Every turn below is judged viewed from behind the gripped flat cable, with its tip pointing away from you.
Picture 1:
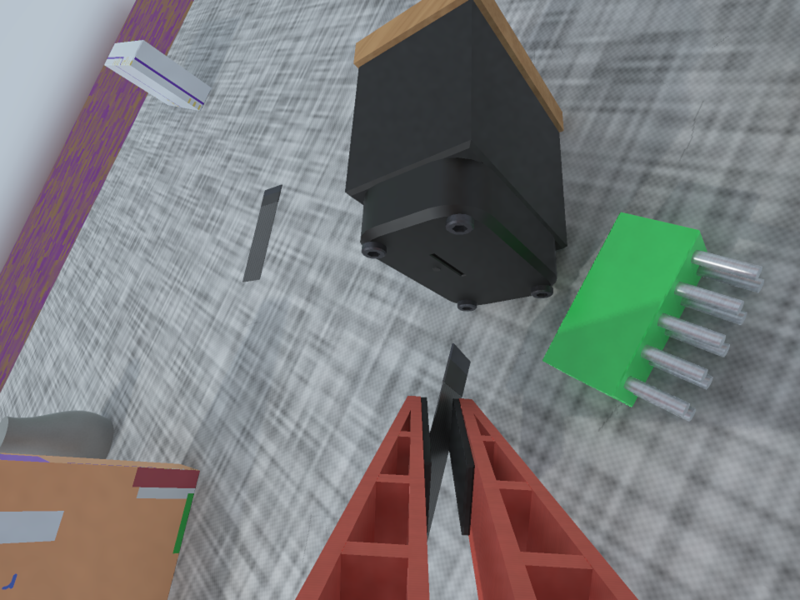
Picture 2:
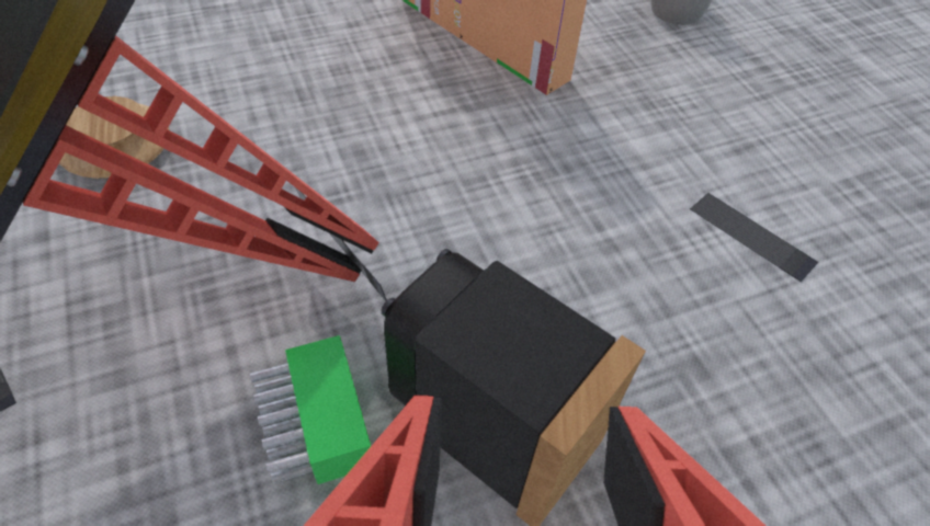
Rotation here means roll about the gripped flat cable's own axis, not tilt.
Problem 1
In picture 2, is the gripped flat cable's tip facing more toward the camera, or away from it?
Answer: toward
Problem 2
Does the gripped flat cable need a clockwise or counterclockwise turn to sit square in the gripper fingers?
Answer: clockwise
